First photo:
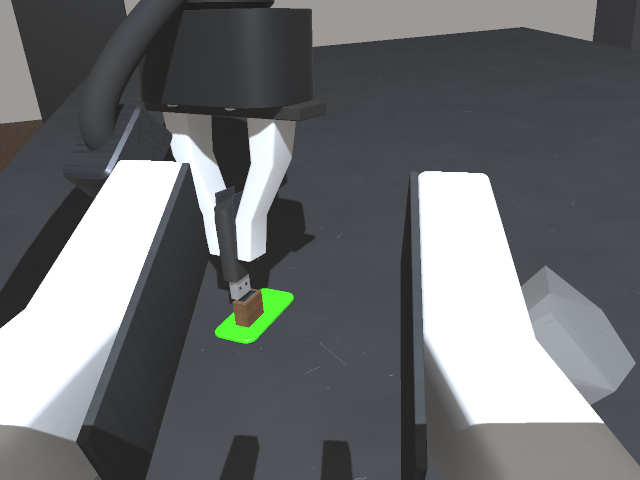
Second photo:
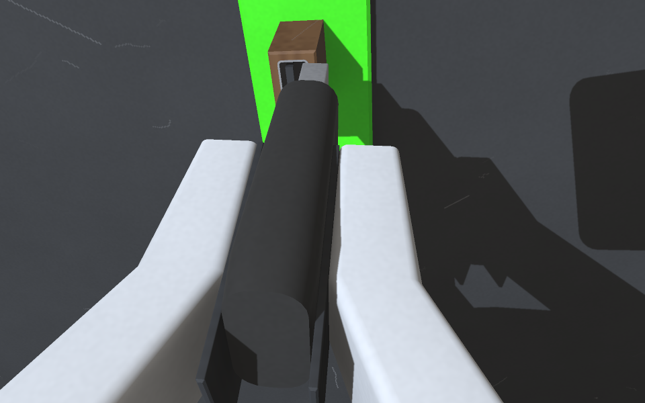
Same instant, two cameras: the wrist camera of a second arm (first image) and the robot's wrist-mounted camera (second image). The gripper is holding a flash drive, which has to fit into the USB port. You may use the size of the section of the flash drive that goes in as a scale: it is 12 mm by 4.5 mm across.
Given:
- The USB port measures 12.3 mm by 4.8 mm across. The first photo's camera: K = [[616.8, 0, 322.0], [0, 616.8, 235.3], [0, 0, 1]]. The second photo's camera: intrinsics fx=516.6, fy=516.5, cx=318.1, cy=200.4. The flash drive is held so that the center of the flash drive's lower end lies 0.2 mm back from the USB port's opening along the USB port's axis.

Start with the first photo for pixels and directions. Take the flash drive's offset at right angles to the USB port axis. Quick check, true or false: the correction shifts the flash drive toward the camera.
True
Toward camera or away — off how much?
2.1 mm away from the camera.
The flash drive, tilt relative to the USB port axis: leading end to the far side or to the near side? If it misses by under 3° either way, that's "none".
none
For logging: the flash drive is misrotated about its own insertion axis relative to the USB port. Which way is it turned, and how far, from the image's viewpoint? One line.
clockwise 4 degrees
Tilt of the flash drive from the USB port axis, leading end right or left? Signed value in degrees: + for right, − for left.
0
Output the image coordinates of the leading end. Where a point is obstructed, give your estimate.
[241, 294]
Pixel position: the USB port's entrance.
[247, 295]
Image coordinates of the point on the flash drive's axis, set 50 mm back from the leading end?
[228, 208]
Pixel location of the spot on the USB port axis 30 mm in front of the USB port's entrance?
[240, 245]
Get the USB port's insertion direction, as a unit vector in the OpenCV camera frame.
[0.07, 0.90, 0.42]
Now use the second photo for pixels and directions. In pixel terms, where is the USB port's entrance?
[296, 93]
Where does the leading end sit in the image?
[316, 94]
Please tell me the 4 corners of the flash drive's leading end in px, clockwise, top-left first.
[302, 62], [328, 62], [328, 123], [304, 122]
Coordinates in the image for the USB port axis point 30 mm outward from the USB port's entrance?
[268, 199]
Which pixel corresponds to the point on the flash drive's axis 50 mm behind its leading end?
[272, 320]
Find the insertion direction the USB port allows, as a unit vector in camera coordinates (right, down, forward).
[0.10, -0.63, 0.77]
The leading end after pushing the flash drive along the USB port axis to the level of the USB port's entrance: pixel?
[316, 93]
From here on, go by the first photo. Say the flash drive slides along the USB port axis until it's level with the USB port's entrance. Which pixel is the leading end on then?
[241, 294]
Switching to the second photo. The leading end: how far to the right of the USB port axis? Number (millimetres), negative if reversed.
3.4
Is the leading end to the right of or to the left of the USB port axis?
right
